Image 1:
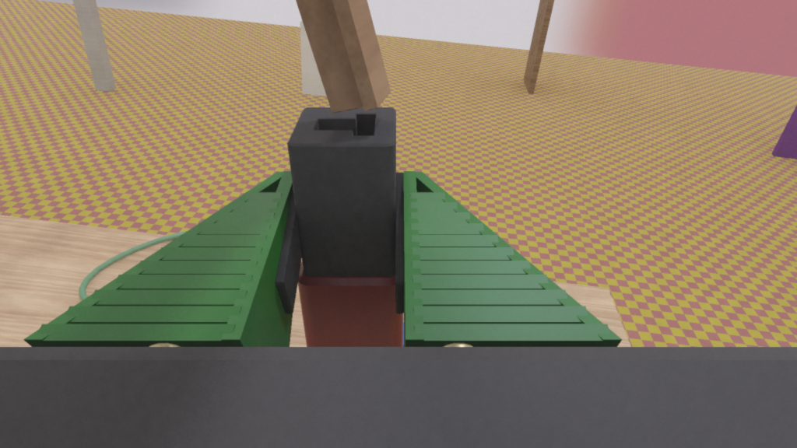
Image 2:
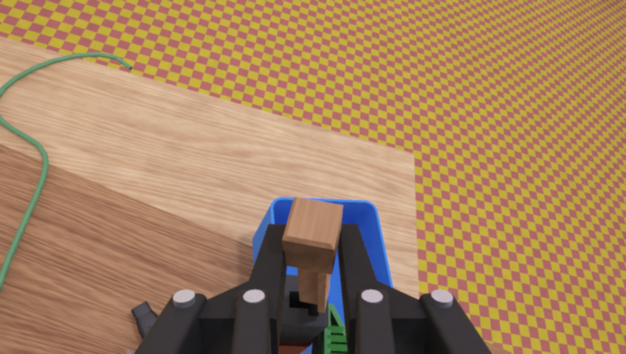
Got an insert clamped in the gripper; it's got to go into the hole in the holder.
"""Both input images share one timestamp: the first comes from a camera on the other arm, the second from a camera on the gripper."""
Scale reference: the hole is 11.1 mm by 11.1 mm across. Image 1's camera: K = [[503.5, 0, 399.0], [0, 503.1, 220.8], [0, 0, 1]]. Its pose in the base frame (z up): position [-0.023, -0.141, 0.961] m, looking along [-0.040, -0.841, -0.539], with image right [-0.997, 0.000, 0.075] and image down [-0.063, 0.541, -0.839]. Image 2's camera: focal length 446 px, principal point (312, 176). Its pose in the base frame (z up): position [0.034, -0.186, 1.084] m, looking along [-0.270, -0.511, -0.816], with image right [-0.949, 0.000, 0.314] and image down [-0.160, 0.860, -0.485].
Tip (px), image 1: (360, 105)
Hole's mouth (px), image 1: (345, 123)
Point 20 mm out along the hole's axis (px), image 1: (338, 10)
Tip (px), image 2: (314, 297)
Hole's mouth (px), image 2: (304, 300)
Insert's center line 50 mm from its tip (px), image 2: (313, 233)
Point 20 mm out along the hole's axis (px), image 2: (317, 284)
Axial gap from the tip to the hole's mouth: 3.6 mm
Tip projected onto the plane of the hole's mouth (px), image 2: (311, 300)
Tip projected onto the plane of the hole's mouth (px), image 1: (361, 123)

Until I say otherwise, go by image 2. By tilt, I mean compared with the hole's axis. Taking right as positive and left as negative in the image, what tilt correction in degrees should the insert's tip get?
-14°

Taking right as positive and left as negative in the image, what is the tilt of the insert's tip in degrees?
14°

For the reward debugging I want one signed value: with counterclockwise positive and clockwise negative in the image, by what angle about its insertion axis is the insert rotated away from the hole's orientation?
-13°

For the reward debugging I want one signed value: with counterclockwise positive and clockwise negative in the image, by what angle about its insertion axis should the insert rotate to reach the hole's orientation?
13°

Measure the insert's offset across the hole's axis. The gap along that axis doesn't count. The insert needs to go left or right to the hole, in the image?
Left

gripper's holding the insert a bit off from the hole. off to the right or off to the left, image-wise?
to the right

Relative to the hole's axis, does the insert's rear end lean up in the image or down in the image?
Up
